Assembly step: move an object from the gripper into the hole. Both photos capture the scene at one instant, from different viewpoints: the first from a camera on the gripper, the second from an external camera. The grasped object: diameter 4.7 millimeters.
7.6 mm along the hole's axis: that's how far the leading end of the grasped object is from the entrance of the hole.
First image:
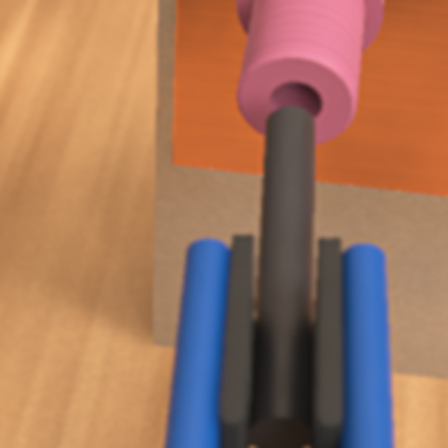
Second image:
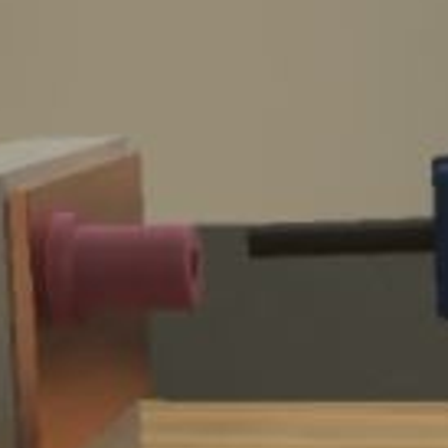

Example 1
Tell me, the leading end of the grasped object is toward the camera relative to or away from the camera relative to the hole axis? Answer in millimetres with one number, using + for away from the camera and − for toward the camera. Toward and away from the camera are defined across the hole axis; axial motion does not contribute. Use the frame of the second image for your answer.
-0.5
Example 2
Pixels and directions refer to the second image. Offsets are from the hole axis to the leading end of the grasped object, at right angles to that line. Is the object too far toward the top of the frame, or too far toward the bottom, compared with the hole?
Too far toward the top
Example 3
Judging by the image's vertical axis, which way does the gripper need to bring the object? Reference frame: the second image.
Down
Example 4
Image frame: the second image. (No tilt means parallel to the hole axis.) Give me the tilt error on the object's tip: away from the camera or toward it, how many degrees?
Toward the camera, 4°
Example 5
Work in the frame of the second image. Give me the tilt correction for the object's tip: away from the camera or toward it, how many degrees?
Away from the camera, 4°
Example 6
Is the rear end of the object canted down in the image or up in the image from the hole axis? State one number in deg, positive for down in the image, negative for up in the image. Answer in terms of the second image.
-1
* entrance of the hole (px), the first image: [296, 102]
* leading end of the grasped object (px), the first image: [290, 125]
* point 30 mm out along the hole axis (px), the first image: [263, 333]
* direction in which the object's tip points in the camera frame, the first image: [0.00, -0.62, 0.78]
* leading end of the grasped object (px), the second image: [249, 241]
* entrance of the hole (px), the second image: [194, 266]
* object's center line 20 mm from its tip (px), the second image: [402, 236]
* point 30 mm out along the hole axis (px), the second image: [421, 262]
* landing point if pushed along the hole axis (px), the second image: [193, 242]
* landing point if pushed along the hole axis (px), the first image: [297, 75]
